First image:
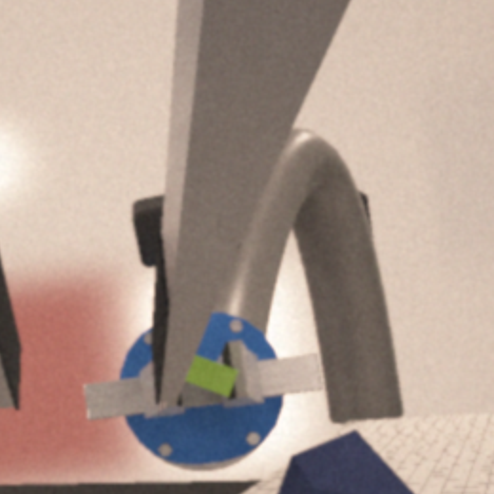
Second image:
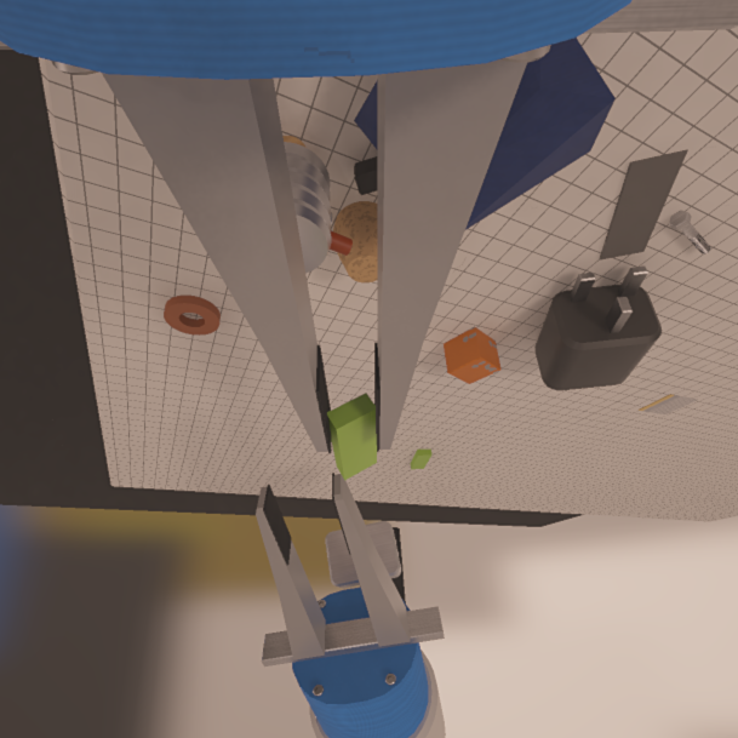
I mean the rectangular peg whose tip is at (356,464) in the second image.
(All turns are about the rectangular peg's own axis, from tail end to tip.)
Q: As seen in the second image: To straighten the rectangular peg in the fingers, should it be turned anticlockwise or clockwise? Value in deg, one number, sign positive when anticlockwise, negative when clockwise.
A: -28
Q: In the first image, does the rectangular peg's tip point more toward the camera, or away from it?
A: toward
